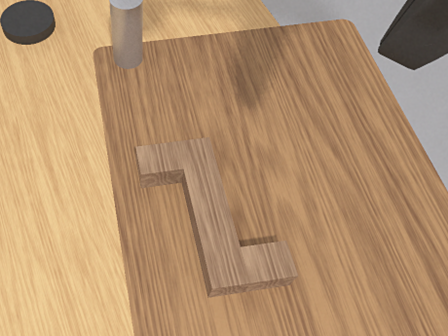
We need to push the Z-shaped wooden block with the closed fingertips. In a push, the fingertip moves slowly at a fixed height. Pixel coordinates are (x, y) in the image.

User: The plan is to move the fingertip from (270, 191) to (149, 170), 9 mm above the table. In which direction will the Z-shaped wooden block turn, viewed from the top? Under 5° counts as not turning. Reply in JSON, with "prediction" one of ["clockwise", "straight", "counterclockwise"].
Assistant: {"prediction": "counterclockwise"}
